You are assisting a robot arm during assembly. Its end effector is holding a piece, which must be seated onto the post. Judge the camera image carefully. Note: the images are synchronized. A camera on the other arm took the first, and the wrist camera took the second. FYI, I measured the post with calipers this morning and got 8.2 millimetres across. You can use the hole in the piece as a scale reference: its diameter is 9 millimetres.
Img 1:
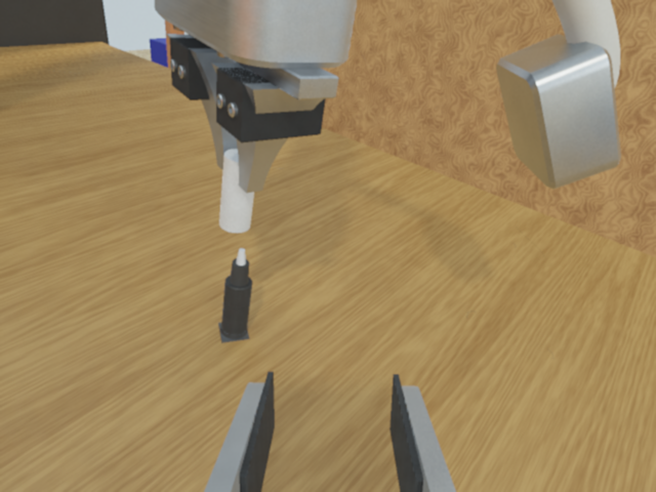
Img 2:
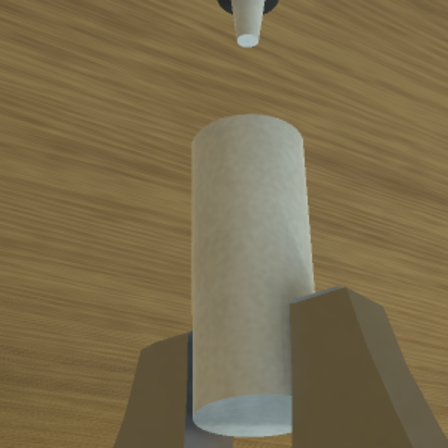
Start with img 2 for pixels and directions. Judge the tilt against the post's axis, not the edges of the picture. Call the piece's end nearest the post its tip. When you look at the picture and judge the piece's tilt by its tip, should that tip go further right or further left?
The tip should go further right.
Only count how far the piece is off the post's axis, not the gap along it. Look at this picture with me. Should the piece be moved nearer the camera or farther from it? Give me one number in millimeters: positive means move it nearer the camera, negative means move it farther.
+4 mm
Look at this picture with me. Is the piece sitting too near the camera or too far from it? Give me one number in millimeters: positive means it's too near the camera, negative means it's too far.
-4 mm
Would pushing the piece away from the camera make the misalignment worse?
Yes
